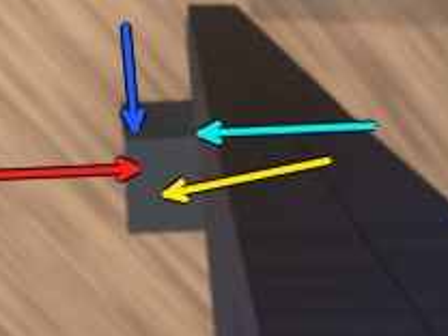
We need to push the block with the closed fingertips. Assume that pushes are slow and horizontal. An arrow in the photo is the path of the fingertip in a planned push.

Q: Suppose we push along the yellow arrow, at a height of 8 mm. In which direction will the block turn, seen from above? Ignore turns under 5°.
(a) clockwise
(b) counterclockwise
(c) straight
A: a
